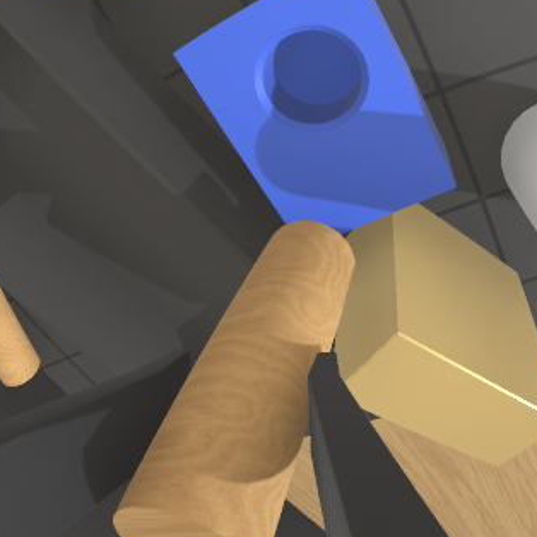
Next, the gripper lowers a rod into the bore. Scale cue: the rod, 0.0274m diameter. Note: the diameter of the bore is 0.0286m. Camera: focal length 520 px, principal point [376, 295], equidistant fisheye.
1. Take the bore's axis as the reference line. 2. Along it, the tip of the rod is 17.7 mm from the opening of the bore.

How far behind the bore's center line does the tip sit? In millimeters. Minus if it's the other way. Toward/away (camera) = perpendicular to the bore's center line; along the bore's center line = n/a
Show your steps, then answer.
Tip at [310, 261], bore at [311, 80]
Gap along the axis ≈ 17.7 mm
Pushed straight in, it lands at [315, 230]
Its miss has a component of 144.9 px away from the viewer
Scale that way ≈ 2.98 px/mm
Offset = 144.9 / 2.98 = 48.6 mm
=> 48.6
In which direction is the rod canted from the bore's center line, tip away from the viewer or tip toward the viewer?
away
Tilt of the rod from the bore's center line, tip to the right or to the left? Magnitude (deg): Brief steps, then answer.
Tip at [310, 261]
50 mm back along its center line: [258, 375]
If it were straight, that would be at [289, 389]
The difference has a component of 32.9 px to the left
At about 4.41 px/mm, that's 32.9 / 4.41 = 7.5 mm
Its rear end leans asin(7.5 / 50) = 9° that way, so its tip points to the right
=> right, 9 deg
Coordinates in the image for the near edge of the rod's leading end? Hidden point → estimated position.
[320, 223]
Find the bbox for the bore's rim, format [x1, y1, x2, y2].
[261, 31, 361, 126]
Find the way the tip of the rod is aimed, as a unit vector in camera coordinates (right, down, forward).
[0.13, -0.56, 0.81]
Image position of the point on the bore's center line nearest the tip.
[303, 98]
